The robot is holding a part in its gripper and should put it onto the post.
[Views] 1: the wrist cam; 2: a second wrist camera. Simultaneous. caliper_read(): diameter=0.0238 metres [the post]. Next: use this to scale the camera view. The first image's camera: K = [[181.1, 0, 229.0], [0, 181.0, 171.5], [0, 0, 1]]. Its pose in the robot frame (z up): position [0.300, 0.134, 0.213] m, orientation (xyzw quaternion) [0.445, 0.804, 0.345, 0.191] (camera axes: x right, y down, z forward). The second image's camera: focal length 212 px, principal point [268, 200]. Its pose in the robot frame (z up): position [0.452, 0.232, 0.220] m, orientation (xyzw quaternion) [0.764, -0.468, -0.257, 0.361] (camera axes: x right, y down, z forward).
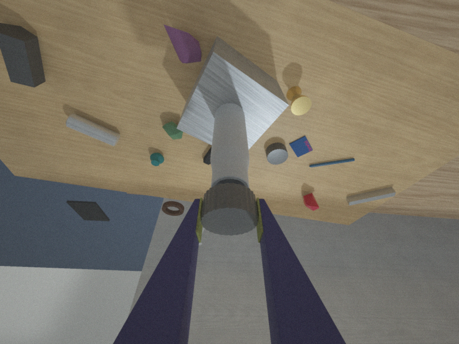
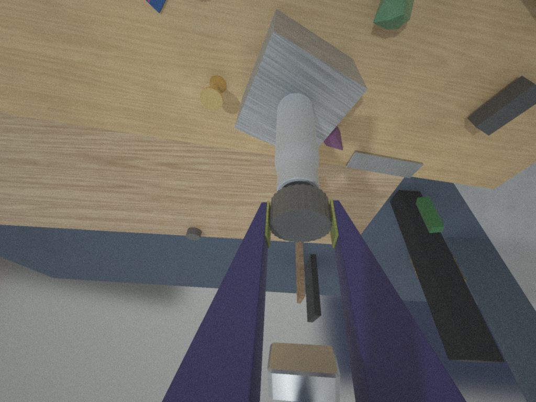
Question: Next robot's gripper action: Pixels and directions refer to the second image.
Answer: It's lined up and straight, so guide it straight on.
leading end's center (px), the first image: [229, 199]
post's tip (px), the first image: [230, 189]
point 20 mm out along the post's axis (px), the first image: [230, 218]
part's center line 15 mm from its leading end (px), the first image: [229, 222]
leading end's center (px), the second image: [299, 203]
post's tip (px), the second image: [298, 192]
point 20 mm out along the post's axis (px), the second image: [299, 223]
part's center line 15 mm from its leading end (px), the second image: [300, 227]
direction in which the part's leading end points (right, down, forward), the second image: [0.06, -0.79, 0.61]
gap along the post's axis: 7.6 mm
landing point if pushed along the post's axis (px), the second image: [298, 192]
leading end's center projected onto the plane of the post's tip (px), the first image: [229, 189]
